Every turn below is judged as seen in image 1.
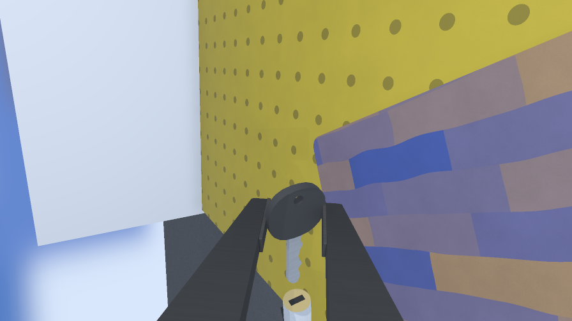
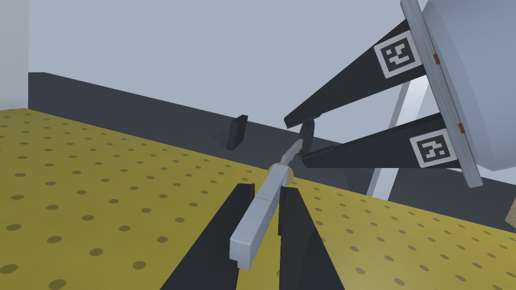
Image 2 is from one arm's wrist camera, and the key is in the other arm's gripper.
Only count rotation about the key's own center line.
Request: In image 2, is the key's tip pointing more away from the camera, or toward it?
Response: toward

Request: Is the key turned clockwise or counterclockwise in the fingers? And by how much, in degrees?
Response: counterclockwise, 31°

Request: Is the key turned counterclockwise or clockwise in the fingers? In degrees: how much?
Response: counterclockwise, 31°

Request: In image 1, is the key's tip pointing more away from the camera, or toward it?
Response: away
